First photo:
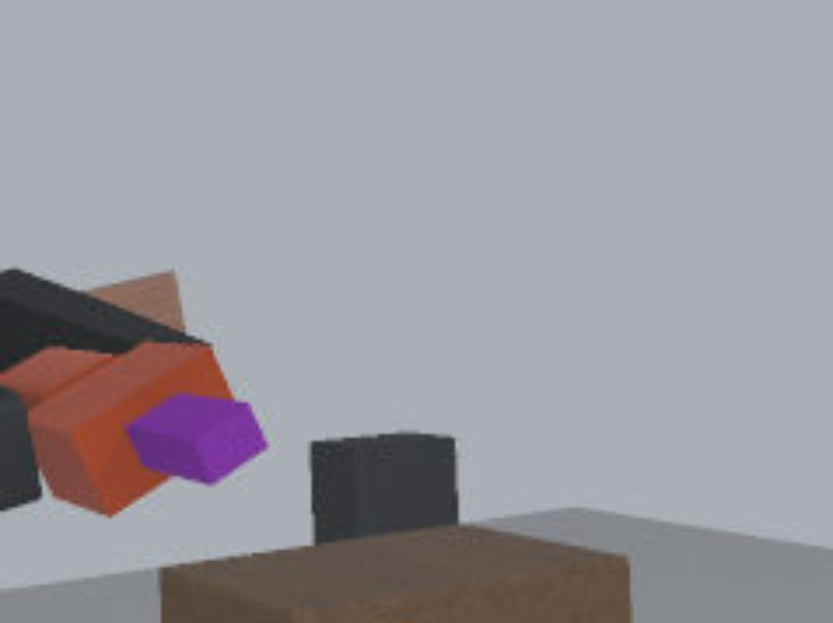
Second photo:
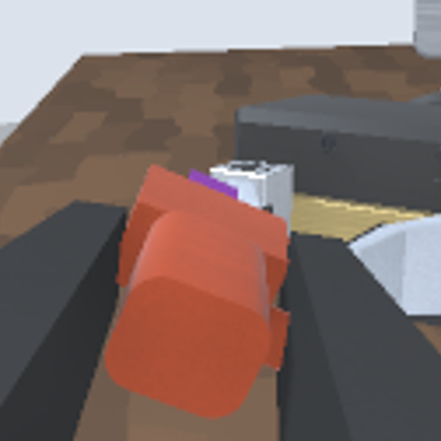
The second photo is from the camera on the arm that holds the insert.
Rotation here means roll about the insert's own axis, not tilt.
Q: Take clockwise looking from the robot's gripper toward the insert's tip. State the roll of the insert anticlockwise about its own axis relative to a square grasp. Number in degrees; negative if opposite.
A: -15
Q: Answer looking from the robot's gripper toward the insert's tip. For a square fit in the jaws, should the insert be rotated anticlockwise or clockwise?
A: anticlockwise
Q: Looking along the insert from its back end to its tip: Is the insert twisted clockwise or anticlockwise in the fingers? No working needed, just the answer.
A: clockwise
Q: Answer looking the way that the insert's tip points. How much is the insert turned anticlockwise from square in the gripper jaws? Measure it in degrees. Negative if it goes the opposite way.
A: -15
